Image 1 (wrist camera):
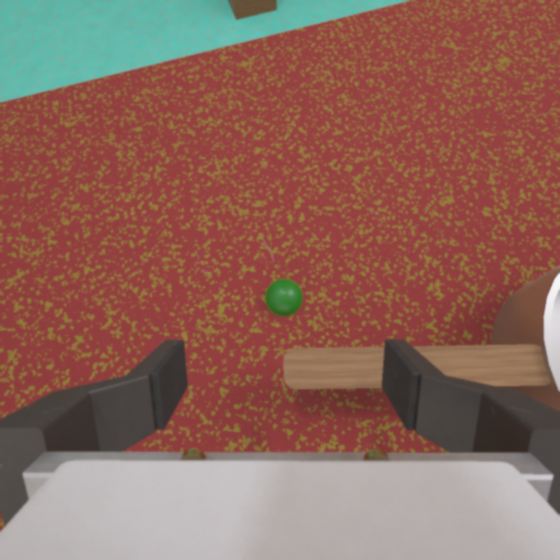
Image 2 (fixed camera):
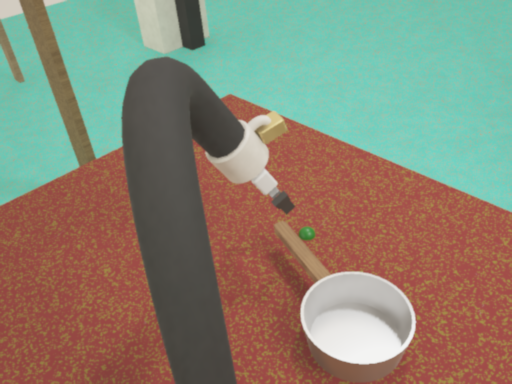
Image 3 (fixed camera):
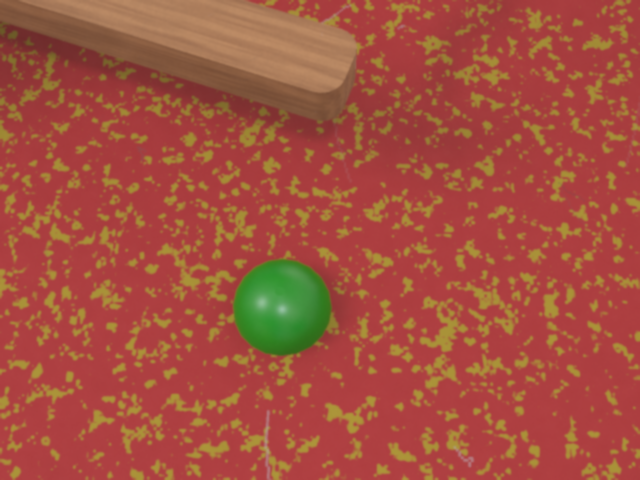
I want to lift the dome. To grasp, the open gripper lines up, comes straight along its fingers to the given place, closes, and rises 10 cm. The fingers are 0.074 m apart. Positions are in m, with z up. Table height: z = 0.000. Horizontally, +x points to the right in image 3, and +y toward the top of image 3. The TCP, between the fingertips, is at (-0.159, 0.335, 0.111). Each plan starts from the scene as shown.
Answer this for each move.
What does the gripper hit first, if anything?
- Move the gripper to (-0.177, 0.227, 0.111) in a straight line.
Nothing
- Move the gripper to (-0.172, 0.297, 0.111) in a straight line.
Nothing
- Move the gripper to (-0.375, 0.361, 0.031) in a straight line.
The pan
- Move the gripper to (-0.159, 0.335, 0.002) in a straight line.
The pan
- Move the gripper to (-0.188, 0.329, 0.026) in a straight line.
The pan
